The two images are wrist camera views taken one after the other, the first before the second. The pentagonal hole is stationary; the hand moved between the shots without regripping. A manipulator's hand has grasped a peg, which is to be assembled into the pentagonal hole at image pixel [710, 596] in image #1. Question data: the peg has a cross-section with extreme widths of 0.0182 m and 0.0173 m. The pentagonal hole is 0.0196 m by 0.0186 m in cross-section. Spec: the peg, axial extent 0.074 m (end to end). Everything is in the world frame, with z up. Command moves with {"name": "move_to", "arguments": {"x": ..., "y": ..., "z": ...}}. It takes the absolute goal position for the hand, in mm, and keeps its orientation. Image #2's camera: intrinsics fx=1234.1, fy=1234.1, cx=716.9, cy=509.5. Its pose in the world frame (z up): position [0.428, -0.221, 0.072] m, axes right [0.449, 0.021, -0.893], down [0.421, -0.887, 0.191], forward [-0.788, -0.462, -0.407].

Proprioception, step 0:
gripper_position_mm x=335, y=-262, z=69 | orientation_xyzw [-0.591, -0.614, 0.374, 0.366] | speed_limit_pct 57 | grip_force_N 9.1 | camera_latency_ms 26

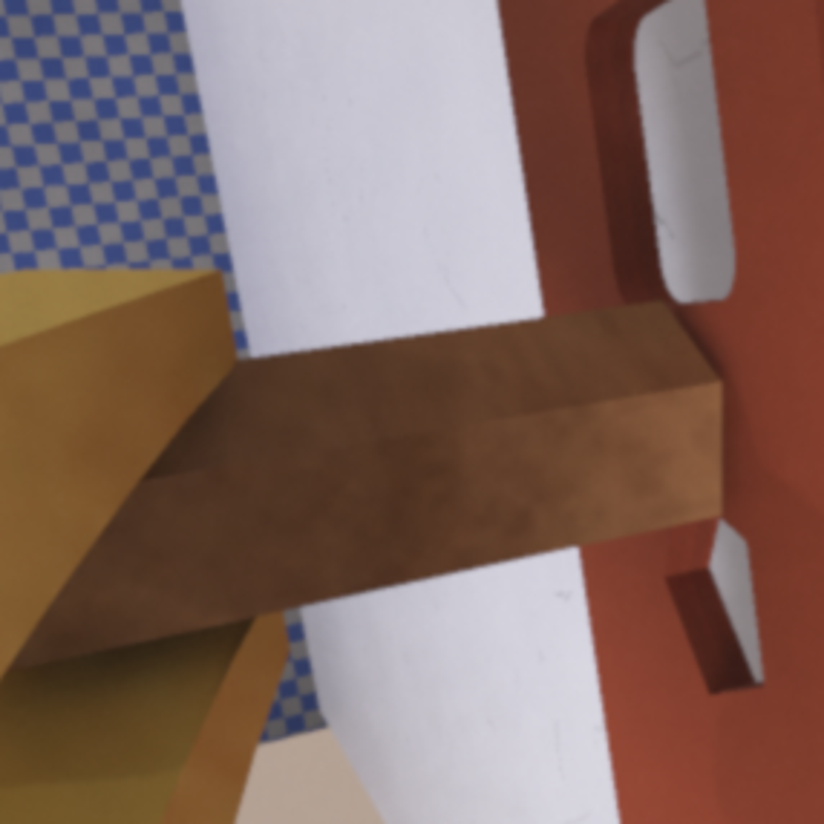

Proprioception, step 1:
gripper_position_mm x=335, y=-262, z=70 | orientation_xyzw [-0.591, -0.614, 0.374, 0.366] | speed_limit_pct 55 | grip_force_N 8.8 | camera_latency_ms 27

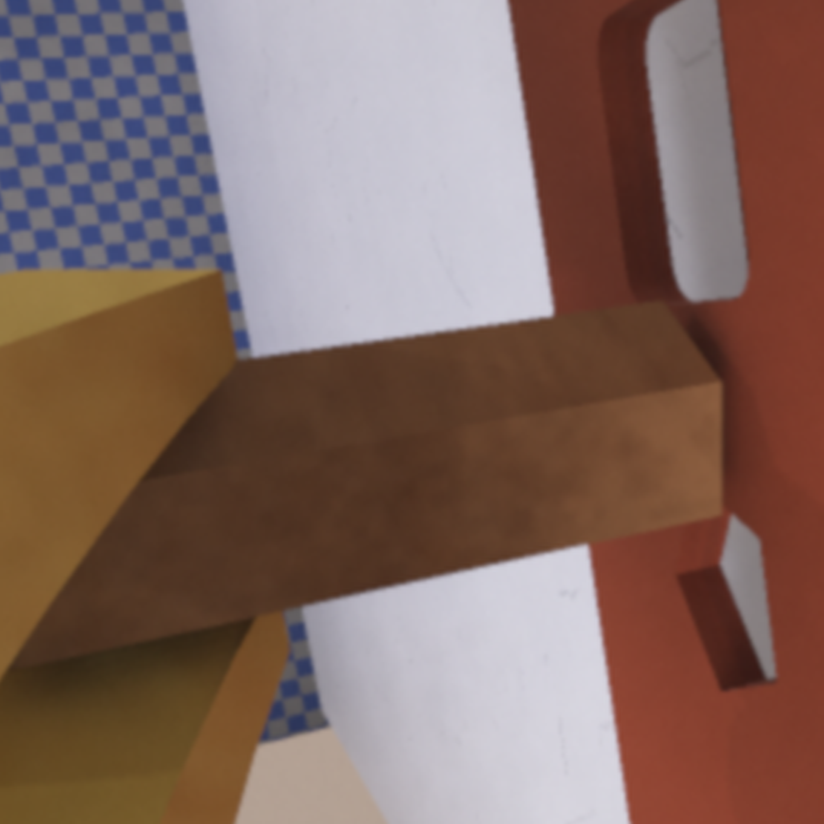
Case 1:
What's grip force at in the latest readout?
8.8 N

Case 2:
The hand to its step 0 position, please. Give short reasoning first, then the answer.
Now at x=335, y=-262, z=70
Move by x=0, y=0, z=-1
x: 335 + 0 = 335
y: -262 + 0 = -262
z: 70 - 1 = 69
Final answer: {"name": "move_to", "arguments": {"x": 335, "y": -262, "z": 69}}
